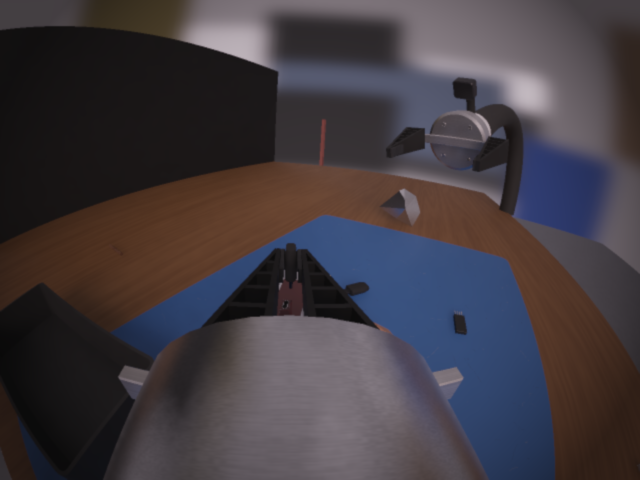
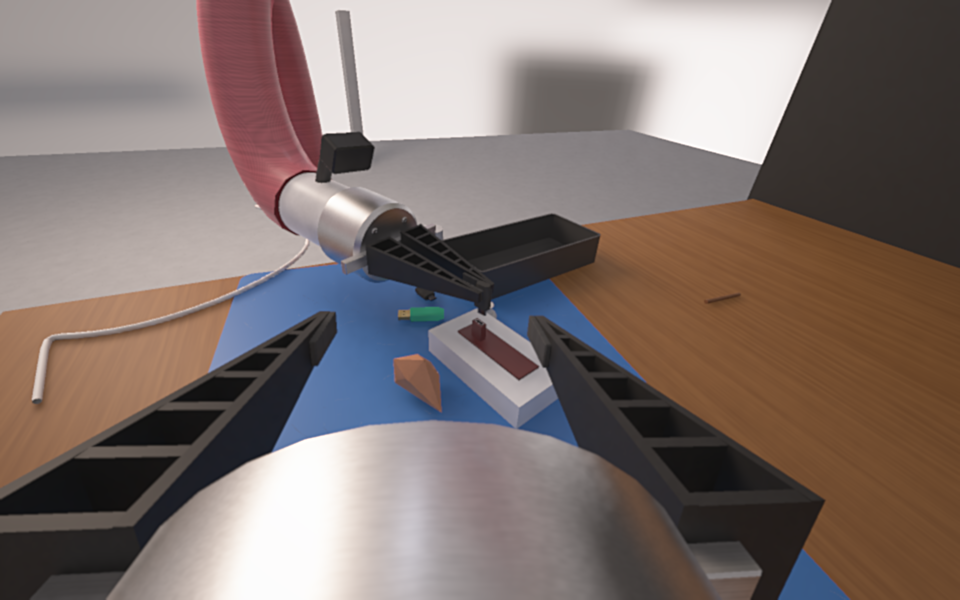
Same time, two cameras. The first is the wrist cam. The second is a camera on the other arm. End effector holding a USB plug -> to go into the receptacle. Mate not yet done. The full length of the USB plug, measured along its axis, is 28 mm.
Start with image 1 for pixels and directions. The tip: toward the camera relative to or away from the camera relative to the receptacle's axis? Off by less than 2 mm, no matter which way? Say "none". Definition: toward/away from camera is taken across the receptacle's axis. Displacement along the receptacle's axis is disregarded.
away
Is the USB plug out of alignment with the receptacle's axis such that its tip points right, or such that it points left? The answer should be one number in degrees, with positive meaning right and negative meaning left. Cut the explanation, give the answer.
0.0
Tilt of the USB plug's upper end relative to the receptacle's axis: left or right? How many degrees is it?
0.0°
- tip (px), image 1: (290, 285)
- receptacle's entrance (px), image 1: (285, 304)
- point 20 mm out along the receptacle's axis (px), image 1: (285, 279)
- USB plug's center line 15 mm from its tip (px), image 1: (290, 265)
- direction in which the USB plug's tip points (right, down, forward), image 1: [-0.06, 0.92, 0.39]
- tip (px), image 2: (481, 314)
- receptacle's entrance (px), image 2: (479, 321)
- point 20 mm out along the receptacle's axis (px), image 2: (480, 302)
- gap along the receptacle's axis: 12.3 mm
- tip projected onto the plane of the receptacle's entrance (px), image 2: (481, 326)
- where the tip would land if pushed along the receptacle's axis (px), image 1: (290, 300)
